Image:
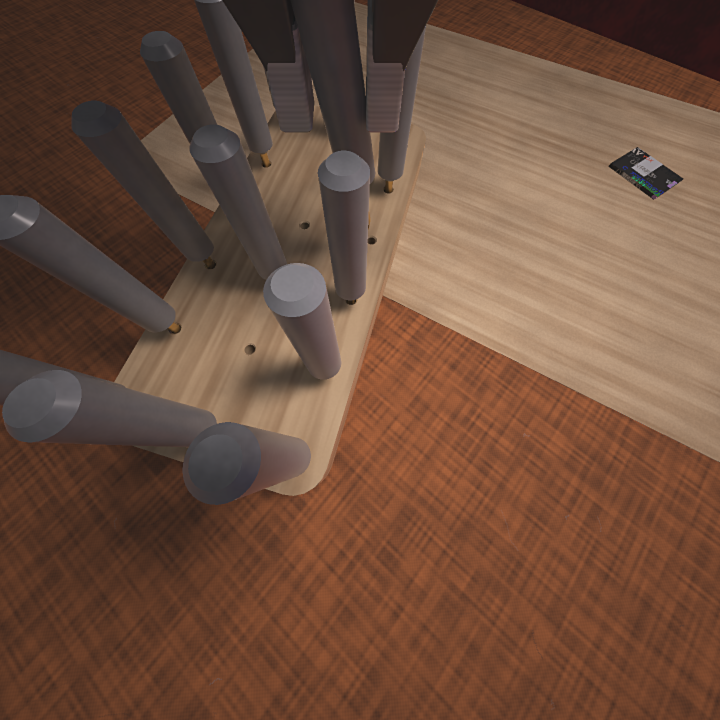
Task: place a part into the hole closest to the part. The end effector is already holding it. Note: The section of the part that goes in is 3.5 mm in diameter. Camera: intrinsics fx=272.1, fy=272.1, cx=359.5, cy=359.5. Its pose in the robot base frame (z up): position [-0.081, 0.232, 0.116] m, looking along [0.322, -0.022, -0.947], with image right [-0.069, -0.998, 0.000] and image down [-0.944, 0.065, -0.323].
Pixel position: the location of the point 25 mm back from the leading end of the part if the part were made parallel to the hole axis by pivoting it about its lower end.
(370, 170)
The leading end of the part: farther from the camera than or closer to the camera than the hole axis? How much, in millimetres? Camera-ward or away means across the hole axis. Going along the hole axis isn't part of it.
2 mm closer
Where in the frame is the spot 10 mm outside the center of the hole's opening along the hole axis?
(372, 222)
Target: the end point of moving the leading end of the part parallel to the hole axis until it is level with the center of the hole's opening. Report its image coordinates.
(367, 243)
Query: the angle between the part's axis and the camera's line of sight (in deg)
39.3
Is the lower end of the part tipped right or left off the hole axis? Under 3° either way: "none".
right
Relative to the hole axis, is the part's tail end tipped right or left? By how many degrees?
9.2° left
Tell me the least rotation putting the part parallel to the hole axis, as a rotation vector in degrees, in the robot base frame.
[10, 5, 0]
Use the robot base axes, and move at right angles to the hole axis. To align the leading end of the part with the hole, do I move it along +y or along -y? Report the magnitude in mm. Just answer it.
2 mm -y
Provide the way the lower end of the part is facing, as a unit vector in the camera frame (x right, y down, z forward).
[0.16, 0.22, 0.96]
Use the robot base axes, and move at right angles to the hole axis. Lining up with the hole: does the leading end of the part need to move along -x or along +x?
+x
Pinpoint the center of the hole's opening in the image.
(371, 240)
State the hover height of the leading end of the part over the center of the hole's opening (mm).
8
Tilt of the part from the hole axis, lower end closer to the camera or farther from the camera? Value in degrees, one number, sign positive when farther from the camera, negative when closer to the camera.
6.3
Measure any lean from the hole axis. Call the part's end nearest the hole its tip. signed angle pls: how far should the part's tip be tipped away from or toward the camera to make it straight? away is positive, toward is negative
-6.3°
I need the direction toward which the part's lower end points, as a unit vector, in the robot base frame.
[0.09, -0.17, -0.98]
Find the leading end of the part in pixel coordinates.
(368, 229)
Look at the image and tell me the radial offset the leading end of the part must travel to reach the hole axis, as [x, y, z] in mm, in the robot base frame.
[1.6, -1.8, 0.0]
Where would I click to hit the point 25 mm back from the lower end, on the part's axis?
(357, 177)
